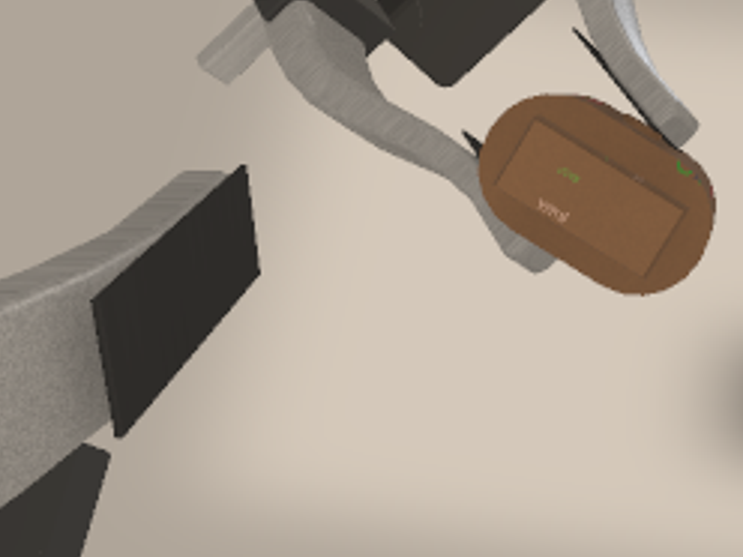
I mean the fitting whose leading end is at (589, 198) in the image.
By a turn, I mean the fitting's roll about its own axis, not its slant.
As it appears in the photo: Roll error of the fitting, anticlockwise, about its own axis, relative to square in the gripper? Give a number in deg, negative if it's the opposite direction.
16.0

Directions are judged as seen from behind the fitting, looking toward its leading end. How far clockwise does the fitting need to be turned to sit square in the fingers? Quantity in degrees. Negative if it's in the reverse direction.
-16.0
